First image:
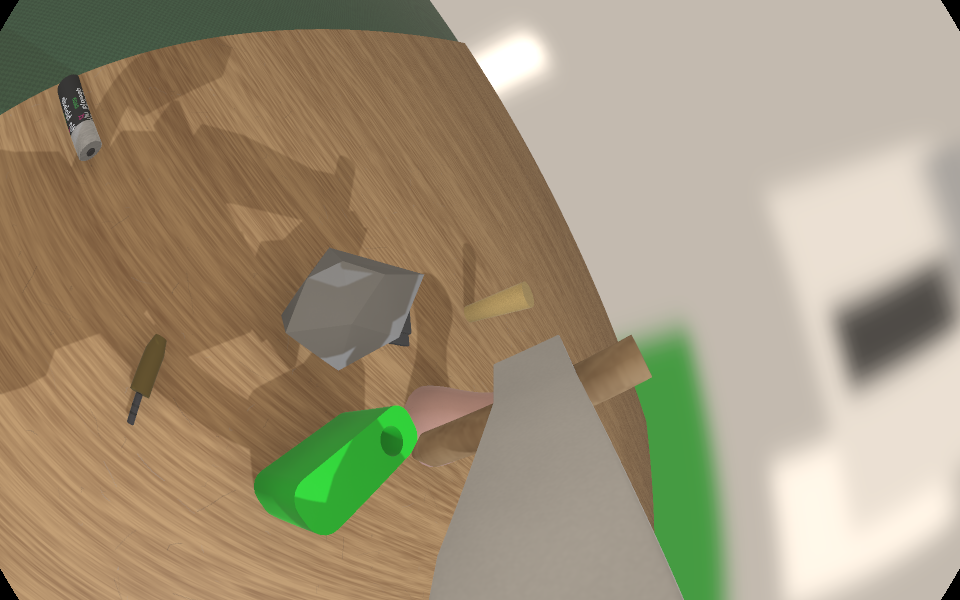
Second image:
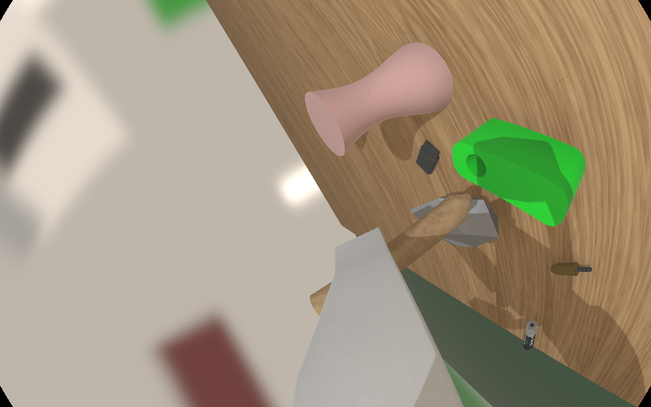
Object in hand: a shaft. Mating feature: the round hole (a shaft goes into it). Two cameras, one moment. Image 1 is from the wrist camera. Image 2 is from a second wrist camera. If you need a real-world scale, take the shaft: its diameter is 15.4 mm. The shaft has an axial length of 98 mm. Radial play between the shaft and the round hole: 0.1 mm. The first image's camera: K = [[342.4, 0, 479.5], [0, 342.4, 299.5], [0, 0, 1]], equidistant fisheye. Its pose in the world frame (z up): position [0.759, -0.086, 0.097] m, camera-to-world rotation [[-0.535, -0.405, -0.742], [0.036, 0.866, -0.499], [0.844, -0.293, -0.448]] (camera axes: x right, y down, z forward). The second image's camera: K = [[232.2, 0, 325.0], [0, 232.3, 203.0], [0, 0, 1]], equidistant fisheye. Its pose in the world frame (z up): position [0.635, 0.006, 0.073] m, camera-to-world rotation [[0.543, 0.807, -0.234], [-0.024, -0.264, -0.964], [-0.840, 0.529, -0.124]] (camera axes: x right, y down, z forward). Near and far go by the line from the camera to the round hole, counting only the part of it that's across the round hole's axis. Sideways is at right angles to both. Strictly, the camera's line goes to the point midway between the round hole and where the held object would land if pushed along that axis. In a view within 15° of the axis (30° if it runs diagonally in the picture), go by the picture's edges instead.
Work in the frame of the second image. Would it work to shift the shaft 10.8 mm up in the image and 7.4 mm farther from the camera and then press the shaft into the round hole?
No. Swing the shaft's tail end 13 degrees closer to the camera, pivoting on its tip. Then make that move, and push it straight in.
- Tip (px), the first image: (415, 454)
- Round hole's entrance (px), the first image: (392, 441)
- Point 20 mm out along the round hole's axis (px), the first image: (422, 439)
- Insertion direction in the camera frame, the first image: [-0.84, 0.29, 0.45]
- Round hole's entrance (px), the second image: (475, 165)
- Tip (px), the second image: (469, 197)
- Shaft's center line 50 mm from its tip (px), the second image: (395, 256)
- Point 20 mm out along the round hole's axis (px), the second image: (456, 181)
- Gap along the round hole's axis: 25.3 mm
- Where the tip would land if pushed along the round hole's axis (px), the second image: (493, 174)
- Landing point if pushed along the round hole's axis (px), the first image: (376, 455)
